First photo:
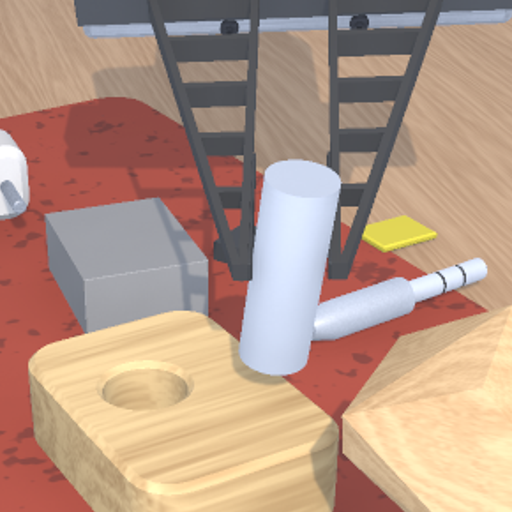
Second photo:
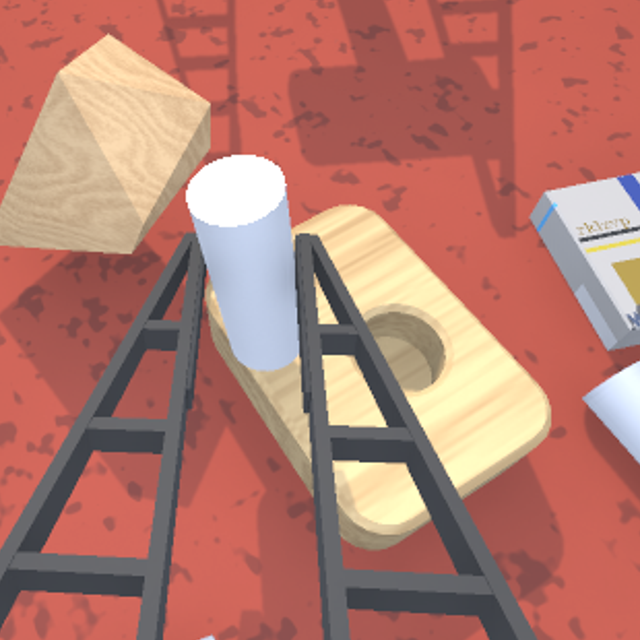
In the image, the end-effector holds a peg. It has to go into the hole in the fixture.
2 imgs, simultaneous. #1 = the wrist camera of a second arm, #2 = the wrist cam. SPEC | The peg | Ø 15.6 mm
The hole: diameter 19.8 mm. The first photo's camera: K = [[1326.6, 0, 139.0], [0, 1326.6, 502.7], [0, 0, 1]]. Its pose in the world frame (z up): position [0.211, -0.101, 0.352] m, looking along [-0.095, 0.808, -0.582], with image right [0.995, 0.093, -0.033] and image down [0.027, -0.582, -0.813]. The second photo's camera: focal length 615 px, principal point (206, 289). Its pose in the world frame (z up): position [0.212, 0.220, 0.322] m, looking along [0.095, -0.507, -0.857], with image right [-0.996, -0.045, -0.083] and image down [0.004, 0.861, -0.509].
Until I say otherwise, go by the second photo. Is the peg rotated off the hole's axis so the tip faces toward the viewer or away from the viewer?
toward
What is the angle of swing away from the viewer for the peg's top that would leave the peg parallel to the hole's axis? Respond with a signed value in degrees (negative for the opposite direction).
-4
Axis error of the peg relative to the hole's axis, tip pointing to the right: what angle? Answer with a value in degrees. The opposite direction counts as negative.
8
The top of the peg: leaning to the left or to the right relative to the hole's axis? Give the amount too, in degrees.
left, 8 degrees
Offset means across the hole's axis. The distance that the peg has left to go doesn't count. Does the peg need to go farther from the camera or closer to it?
Farther from the camera, by 8.6 mm.
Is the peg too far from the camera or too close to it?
Too close to the camera, by 8.6 mm.
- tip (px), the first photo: (273, 354)
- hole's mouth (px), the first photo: (145, 384)
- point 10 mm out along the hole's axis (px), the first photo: (143, 346)
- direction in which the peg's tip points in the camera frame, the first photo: [-0.07, 0.74, 0.67]
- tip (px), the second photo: (267, 338)
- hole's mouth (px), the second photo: (400, 348)
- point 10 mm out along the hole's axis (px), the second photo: (409, 327)
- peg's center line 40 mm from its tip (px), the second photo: (238, 206)
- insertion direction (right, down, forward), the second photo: [0.08, 0.51, 0.86]
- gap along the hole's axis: 7.7 mm
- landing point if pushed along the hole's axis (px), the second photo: (267, 353)
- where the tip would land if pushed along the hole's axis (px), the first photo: (272, 383)
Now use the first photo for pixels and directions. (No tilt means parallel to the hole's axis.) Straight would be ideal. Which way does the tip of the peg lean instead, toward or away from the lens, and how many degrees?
Away from the lens, 7°
